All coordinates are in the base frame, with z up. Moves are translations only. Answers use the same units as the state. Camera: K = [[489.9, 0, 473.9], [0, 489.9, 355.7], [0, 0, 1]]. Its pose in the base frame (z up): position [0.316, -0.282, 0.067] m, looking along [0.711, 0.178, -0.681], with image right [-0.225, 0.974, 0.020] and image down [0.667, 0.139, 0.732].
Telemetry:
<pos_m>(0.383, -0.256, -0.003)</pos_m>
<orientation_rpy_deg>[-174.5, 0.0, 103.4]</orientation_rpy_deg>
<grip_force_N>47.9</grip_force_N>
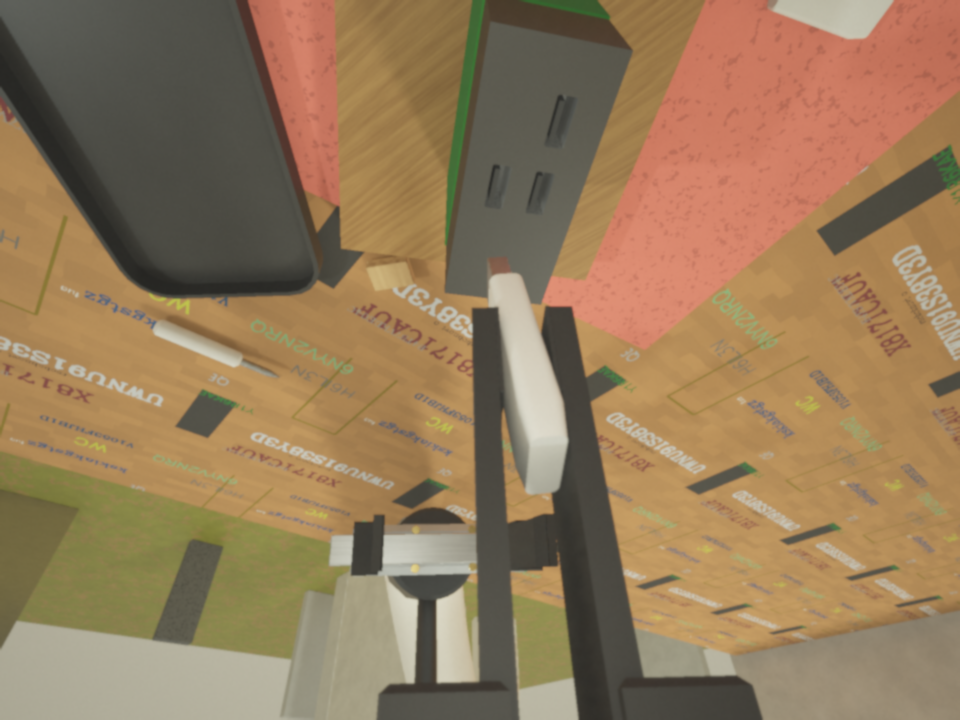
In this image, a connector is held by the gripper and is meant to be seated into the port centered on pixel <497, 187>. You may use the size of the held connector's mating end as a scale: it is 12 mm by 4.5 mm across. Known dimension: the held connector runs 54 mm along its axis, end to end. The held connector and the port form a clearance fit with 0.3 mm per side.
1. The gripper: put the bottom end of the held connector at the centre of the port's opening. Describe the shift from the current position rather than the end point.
(-0.007, 0.000, -0.032)
